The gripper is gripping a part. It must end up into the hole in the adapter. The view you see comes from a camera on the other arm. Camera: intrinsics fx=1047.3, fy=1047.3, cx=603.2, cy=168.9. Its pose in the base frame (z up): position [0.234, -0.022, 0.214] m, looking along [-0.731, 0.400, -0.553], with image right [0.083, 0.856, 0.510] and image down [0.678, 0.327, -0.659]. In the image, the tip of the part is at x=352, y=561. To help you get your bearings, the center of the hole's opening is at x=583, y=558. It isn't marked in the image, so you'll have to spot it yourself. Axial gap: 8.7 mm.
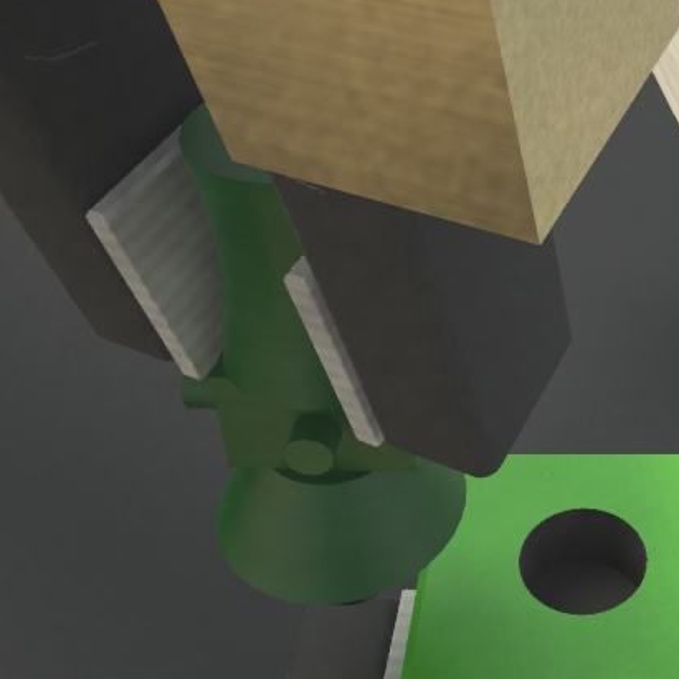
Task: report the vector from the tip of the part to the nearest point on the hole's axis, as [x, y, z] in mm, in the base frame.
[-5.1, 23.3, 12.0]
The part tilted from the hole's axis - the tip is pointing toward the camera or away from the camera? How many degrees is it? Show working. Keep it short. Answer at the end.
Tip at x=352, y=561
20 mm back along its center line: x=336, y=434
If it were straight, that would be at x=328, y=431
The difference has a component of 3.5 px toward the camera
At about 7.0 px/mm, that's 3.5 / 7.0 = 0.5 mm
Its tail end leans asin(0.5 / 20) = 1° that way, so its tip points away from the camera
Final answer: away, 1°
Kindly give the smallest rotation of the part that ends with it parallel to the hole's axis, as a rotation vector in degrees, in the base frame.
[2, -1, 0]
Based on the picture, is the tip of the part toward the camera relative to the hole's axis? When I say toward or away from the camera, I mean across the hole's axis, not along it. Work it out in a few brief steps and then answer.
Tip at x=352, y=561, hole at x=583, y=558
Gap along the axis ≈ 8.7 mm
Pushed straight in, it lands at x=361, y=612
Its miss has a component of 18.5 px toward the camera
Scale that way ≈ 7.04 px/mm
Offset = 18.5 / 7.04 = 2.6 mm
Final answer: yes
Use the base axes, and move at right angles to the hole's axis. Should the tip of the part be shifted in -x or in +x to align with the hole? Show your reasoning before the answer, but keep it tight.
Move right ≈ 26.5 mm, along [-0.10, 0.87, 0.48]
Move away from the camera ≈ 2.6 mm, along [-0.97, 0.02, -0.23]
x: 26.5 × -0.1 + 2.6 × -0.97 = -5.2 mm
Final answer: -x
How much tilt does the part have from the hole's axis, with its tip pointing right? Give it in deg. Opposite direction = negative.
-2
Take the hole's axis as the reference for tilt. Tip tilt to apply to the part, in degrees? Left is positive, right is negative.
-2°
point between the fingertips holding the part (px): x=331, y=340
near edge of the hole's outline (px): x=594, y=614
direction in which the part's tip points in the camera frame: [-0.04, 0.85, 0.53]
